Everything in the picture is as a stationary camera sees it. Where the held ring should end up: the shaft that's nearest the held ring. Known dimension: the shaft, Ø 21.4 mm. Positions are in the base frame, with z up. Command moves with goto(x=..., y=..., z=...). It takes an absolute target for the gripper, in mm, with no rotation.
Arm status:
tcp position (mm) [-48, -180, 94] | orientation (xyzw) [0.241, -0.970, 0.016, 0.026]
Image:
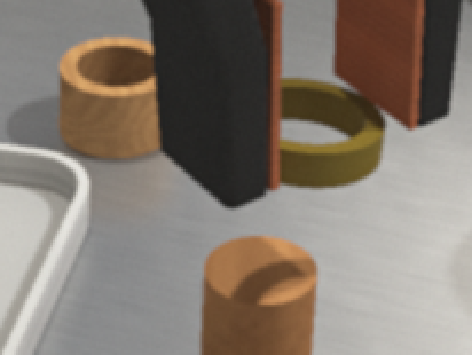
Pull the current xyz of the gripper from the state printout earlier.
[-48, -180, 94]
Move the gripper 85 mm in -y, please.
goto(x=-48, y=-265, z=94)
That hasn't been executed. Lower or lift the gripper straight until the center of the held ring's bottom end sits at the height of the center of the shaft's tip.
goto(x=-48, y=-180, z=66)
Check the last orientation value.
[0.241, -0.970, 0.016, 0.026]
